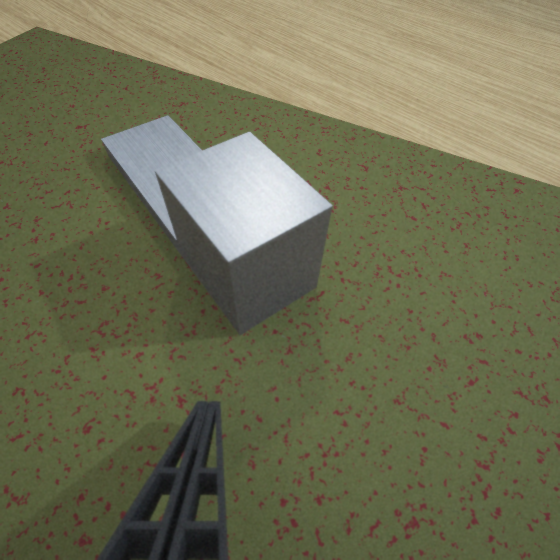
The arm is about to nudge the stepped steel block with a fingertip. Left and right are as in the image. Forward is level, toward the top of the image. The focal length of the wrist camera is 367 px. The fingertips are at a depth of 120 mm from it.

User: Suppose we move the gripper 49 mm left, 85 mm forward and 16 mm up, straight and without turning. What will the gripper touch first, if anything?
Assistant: Nothing
